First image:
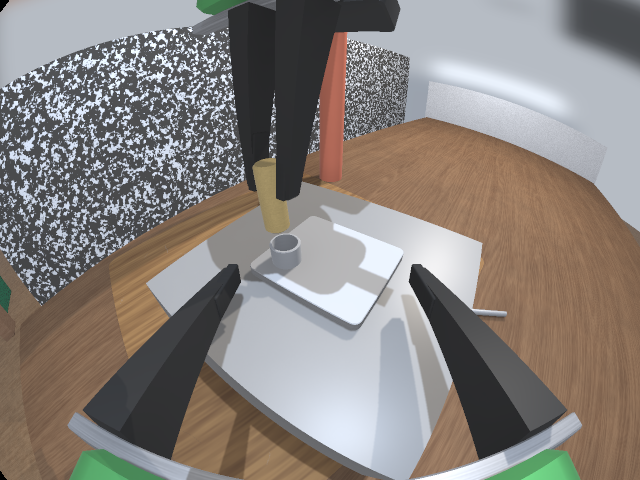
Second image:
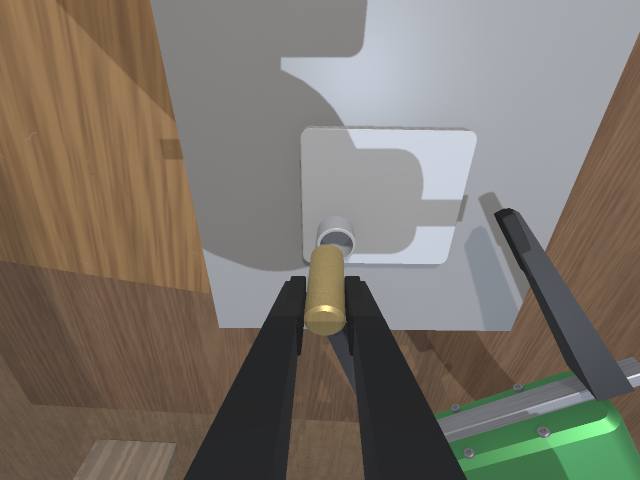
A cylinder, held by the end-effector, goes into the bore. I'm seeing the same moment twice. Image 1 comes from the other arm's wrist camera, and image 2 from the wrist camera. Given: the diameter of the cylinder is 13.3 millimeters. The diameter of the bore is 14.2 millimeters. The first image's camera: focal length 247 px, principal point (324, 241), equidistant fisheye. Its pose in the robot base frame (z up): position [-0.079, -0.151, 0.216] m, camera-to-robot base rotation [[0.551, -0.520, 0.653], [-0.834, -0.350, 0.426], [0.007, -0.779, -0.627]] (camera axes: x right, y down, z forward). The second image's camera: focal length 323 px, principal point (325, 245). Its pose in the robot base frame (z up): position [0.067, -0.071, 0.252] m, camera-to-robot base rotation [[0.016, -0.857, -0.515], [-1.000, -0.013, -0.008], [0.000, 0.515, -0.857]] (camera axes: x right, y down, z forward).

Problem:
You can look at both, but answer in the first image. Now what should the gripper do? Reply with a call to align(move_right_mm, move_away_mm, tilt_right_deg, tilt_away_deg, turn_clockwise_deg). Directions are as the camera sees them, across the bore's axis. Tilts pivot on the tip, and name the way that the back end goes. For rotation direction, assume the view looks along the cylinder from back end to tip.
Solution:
align(2.8, -2.9, 3, 0, 0)
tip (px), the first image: (277, 227)
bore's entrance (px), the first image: (284, 242)
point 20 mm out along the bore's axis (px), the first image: (281, 210)
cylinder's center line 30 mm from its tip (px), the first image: (268, 175)
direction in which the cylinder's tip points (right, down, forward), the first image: [0.04, 0.77, 0.64]
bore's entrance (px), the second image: (336, 245)
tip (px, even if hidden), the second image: (327, 256)
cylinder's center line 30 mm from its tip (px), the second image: (325, 309)
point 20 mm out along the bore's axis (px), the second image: (337, 273)
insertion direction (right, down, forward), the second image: [0.00, -0.52, 0.86]
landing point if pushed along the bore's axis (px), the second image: (327, 245)
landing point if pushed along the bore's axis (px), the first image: (279, 239)
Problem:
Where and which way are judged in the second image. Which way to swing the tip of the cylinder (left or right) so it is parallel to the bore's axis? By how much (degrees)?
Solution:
left, 1.8°
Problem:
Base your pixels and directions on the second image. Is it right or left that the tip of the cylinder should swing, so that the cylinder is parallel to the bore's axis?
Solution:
left
